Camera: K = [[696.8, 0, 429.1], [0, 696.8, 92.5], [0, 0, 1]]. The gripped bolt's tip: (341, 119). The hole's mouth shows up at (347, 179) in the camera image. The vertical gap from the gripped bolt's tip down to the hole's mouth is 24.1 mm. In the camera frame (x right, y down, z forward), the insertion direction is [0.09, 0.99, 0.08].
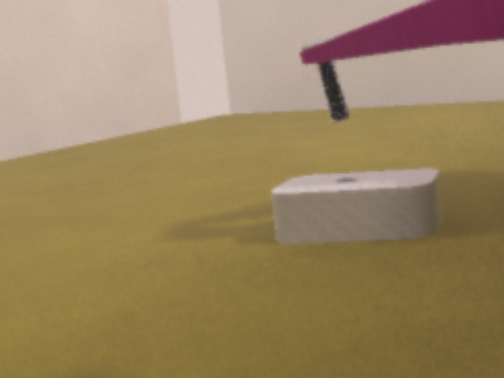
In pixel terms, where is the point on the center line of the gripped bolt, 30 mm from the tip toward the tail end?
(320, 46)
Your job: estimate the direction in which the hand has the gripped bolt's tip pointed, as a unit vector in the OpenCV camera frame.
[0.26, 0.96, 0.13]
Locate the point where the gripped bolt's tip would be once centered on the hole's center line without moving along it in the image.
(341, 119)
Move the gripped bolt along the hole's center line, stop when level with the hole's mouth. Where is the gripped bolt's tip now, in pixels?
(347, 179)
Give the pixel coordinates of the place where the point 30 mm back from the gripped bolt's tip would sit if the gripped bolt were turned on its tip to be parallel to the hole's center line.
(334, 44)
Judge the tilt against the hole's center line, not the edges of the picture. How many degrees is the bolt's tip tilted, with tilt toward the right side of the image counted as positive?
10°
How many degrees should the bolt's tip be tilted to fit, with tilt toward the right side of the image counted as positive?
-10°
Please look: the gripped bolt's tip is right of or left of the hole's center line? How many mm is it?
0.0 mm
